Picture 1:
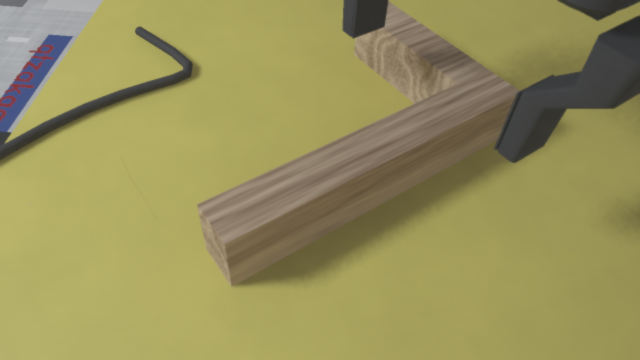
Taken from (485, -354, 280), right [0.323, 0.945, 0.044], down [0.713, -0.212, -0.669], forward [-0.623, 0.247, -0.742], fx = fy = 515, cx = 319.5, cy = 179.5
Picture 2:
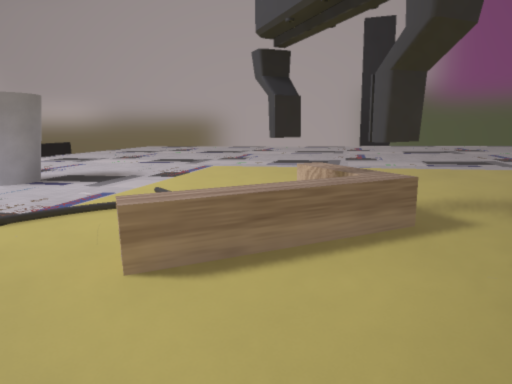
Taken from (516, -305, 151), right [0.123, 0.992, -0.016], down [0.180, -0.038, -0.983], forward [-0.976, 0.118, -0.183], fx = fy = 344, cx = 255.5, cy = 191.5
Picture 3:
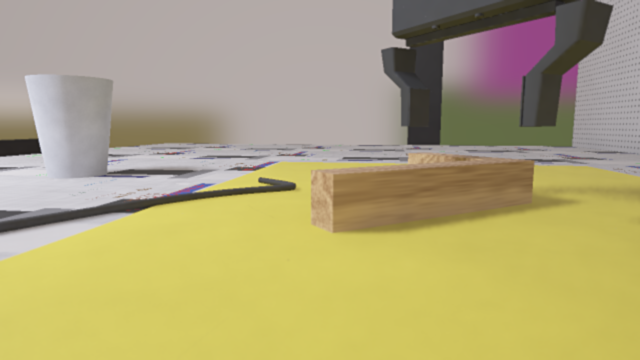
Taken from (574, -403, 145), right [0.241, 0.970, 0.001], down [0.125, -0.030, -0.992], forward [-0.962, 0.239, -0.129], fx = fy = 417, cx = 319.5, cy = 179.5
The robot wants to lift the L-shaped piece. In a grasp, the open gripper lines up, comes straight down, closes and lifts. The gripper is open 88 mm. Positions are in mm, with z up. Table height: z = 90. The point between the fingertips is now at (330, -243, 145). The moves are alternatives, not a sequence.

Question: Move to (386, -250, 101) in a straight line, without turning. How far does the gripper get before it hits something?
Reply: About 44 mm

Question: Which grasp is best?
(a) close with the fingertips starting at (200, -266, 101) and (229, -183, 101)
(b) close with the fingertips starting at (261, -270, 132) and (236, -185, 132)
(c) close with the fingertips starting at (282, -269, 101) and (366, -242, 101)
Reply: (c)

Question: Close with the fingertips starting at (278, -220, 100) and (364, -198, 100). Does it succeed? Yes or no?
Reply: No

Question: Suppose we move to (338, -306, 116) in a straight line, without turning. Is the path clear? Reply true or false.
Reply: true

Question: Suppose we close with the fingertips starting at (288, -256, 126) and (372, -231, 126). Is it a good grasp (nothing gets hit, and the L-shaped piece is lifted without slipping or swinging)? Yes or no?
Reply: No

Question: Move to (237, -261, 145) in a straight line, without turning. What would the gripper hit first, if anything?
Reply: Nothing

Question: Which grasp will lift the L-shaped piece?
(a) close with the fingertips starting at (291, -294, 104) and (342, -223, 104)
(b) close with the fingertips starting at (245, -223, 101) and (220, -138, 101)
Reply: (a)

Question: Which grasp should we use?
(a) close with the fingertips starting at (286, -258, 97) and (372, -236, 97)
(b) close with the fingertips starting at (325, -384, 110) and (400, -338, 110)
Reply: (a)

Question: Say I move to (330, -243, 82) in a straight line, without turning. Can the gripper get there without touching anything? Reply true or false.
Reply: false

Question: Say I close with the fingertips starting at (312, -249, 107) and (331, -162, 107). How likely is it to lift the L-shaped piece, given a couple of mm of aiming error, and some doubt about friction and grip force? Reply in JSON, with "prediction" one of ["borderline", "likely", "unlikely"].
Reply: {"prediction": "borderline"}

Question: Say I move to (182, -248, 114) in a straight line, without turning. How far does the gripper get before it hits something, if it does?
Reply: About 118 mm
